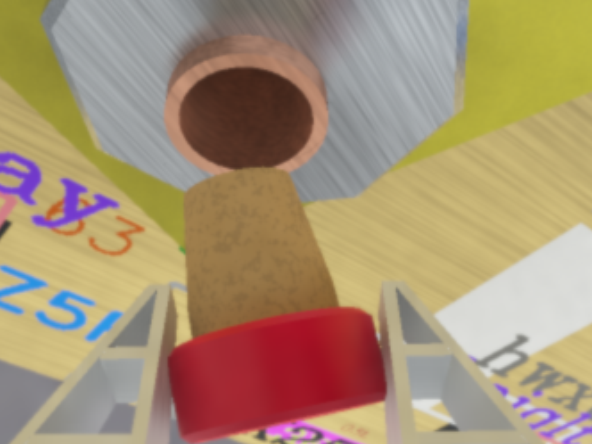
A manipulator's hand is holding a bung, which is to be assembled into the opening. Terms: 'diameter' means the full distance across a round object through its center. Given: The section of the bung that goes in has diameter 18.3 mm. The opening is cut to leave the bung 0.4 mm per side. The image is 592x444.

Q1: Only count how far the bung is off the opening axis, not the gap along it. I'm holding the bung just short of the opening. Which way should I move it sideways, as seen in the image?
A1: Right.
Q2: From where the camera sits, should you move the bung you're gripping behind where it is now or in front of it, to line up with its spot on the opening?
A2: Behind
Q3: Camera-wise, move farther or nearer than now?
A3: Farther
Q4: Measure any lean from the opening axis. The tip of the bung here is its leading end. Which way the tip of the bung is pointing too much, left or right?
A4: It points too much to the left.
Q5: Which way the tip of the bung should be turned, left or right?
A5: It should be turned to the right.
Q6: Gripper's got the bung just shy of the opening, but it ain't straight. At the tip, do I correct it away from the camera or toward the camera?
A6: Away
